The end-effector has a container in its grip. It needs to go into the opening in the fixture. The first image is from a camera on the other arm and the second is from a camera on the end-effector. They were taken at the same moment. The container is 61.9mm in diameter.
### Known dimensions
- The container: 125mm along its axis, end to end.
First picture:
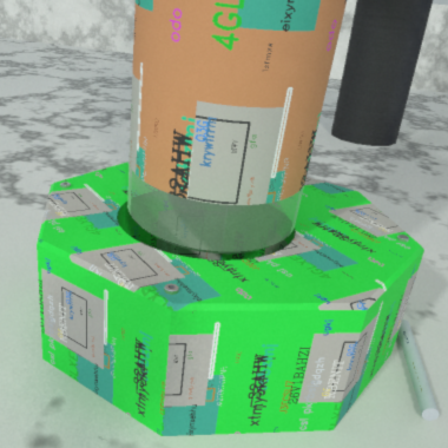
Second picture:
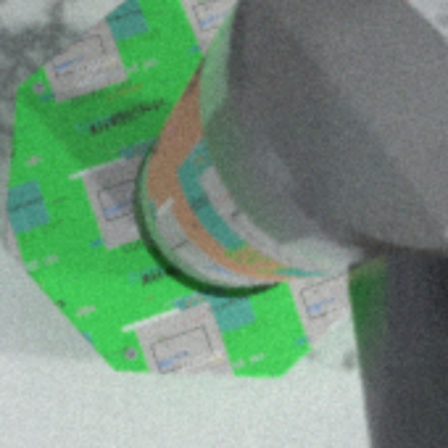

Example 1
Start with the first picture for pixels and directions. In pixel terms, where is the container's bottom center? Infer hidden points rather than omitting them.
[210, 212]

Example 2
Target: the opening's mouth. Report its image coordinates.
[206, 219]

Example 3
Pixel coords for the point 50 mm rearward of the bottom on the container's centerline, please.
[229, 73]

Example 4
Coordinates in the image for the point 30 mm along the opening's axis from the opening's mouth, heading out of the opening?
[214, 139]

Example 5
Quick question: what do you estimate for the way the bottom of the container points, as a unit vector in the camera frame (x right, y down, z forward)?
[-0.08, 0.83, 0.55]

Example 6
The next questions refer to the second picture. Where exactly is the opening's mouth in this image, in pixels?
[230, 201]

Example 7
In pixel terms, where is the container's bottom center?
[231, 195]

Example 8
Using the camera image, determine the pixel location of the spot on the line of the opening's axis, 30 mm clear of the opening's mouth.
[245, 184]

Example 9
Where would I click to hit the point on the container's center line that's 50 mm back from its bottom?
[276, 164]

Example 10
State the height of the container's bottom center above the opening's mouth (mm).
3 mm

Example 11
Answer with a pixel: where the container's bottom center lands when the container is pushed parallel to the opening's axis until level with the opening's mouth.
[230, 196]

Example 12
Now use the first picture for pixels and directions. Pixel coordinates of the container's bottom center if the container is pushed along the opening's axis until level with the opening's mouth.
[210, 219]

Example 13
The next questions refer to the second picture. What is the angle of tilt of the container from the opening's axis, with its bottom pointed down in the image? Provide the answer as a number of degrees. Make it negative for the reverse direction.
0

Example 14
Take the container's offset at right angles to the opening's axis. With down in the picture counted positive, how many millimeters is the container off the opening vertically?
-2 mm

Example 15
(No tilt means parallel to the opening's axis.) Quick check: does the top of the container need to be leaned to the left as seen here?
Yes.

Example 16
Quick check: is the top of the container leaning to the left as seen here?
No.

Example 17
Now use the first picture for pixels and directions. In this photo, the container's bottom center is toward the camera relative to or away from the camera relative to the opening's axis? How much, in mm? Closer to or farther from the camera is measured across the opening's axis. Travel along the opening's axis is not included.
0 mm
